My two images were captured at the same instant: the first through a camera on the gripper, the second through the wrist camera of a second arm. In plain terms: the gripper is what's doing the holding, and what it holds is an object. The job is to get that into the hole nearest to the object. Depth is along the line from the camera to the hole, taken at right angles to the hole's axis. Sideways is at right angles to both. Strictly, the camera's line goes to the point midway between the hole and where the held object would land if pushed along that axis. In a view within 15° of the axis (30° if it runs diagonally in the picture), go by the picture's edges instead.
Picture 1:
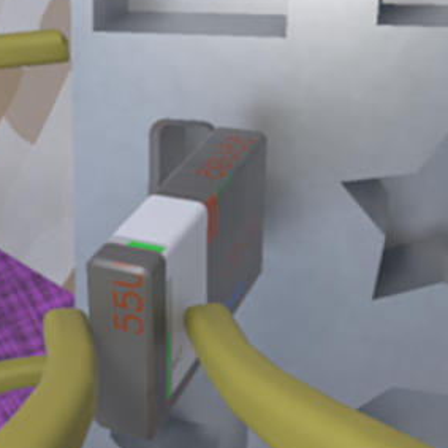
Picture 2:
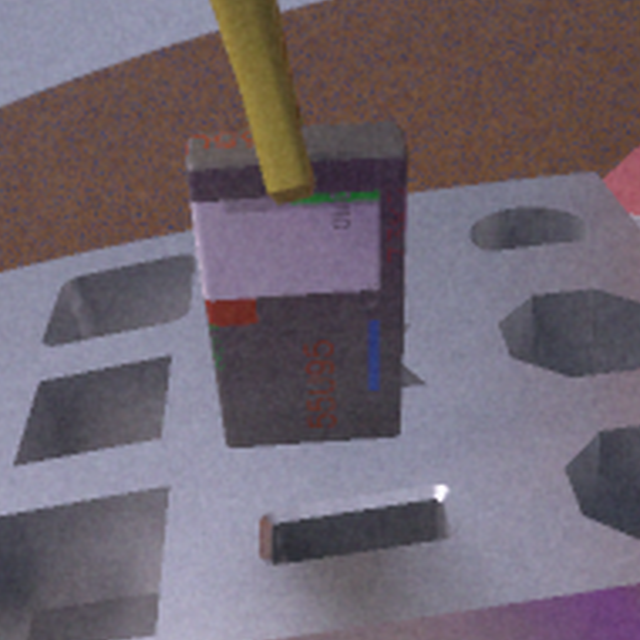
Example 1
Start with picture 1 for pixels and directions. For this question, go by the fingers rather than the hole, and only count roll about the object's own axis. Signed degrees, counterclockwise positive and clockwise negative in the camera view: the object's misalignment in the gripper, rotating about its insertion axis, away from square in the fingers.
3.4°
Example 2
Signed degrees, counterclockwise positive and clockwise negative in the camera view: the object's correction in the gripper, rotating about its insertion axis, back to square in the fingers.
-3.4°
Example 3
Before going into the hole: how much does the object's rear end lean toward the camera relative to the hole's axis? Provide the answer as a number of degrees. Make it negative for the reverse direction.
-9.7
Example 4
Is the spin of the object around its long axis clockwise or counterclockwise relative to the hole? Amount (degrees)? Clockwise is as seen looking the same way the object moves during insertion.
clockwise, 0.6°
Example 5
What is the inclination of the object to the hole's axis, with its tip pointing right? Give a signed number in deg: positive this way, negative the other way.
+4.9
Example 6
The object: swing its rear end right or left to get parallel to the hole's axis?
right
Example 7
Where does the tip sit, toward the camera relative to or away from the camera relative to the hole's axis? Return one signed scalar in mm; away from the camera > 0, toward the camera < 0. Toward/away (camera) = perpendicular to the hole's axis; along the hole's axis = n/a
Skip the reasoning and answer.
-12.1
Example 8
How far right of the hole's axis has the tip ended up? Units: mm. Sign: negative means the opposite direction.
+11.0
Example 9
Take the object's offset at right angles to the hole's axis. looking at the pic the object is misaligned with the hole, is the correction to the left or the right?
to the left
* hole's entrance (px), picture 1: [182, 200]
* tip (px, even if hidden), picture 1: [239, 201]
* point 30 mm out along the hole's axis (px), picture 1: [151, 246]
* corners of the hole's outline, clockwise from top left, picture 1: [157, 126], [211, 129], [206, 272], [155, 266]
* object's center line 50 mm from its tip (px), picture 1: [148, 316]
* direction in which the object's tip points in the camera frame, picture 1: [0.49, -0.41, 0.77]
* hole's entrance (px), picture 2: [357, 523]
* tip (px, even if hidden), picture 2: [312, 425]
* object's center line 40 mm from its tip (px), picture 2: [302, 257]
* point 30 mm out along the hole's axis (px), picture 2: [334, 397]
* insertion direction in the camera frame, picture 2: [0.15, 0.70, 0.70]
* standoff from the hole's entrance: 14.0 mm
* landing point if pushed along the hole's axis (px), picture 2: [323, 479]
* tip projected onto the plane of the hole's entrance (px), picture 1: [249, 182]
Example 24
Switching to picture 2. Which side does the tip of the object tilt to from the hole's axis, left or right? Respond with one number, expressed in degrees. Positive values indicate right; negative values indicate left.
-5.9
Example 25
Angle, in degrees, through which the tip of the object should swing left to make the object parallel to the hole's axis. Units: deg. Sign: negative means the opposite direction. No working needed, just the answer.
-5.9
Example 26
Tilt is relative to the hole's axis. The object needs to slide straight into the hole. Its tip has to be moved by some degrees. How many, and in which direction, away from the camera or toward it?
9.1 degrees, toward the camera.
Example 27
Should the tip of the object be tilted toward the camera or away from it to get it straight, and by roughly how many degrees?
Toward the camera, 9.1°
